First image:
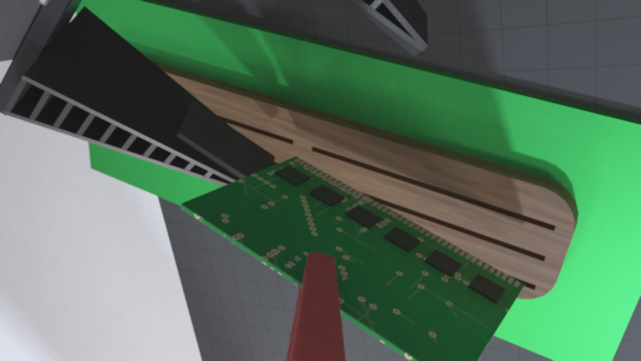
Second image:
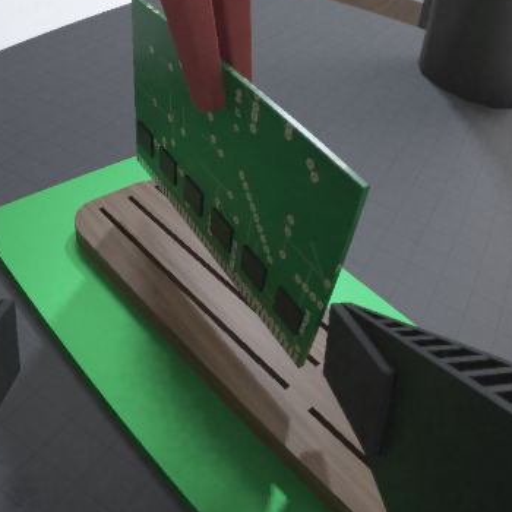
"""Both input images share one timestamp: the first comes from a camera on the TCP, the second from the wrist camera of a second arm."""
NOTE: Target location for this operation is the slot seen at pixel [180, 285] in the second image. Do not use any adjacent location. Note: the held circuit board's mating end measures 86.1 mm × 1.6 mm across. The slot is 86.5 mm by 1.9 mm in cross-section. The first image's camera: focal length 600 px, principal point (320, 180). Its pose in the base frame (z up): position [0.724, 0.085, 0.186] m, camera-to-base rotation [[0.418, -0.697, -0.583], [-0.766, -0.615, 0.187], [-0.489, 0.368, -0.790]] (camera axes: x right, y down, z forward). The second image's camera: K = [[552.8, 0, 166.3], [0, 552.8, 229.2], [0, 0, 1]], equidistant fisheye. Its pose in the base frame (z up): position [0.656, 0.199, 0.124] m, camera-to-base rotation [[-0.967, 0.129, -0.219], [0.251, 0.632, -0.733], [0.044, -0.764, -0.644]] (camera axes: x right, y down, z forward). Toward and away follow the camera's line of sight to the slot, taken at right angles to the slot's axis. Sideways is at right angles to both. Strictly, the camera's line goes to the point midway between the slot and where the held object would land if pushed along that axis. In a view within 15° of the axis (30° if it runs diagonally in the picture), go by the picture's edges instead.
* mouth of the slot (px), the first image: (422, 185)
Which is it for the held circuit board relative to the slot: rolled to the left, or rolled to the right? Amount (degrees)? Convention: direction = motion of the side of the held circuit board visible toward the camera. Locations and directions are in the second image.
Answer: 9 degrees left
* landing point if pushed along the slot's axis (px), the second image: (204, 279)
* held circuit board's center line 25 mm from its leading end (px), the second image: (214, 178)
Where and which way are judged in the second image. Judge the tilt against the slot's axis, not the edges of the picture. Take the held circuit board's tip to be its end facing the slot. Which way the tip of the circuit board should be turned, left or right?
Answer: It should be turned to the left.
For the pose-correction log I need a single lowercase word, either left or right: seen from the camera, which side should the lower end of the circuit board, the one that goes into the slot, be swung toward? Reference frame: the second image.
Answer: left
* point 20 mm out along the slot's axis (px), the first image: (399, 209)
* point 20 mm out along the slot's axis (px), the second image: (185, 232)
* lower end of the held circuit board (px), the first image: (400, 216)
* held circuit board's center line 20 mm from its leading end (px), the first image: (372, 237)
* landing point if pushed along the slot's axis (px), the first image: (414, 201)
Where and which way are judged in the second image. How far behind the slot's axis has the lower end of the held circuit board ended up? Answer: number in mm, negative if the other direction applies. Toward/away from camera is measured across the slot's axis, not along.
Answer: 3.6
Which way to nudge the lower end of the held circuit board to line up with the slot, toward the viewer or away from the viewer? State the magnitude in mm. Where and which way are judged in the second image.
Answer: 3.6 mm toward
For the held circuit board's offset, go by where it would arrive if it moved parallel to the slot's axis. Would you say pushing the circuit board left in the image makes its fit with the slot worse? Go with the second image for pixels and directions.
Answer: No
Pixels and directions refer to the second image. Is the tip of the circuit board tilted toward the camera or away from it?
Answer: away
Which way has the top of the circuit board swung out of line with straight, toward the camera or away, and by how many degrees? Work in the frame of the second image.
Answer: Toward the camera, 6°
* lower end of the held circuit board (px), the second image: (208, 247)
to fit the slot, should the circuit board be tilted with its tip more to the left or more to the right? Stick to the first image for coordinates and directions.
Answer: left
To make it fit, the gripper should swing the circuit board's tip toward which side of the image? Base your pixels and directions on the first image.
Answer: Left
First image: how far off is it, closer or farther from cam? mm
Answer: farther, 7.2 mm
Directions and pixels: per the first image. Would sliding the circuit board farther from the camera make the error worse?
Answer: Yes
